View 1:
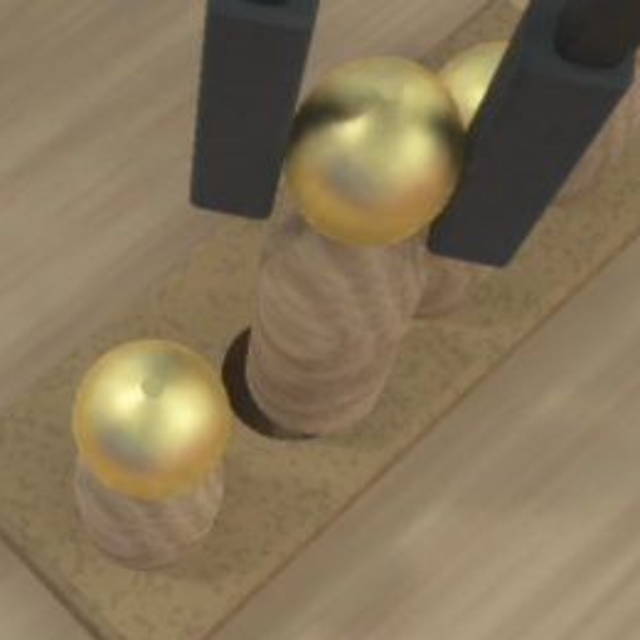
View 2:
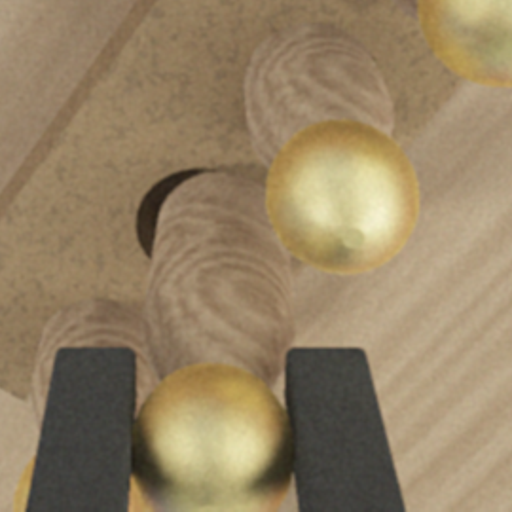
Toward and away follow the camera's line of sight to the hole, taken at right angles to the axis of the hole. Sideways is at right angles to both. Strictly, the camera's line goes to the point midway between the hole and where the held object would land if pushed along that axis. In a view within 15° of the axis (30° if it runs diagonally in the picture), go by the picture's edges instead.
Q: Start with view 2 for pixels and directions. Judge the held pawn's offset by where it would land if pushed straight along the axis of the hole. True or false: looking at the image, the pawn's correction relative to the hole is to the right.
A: False

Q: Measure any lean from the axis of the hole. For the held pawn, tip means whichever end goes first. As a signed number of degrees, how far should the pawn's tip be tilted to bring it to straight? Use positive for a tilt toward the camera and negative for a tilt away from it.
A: +3°

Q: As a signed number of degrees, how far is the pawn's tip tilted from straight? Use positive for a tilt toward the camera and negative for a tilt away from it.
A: -3°

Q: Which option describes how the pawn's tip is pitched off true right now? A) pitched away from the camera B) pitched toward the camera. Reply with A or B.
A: A

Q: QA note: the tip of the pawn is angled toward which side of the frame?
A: Right

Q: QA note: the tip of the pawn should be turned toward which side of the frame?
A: Left

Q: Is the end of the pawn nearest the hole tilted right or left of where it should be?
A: right
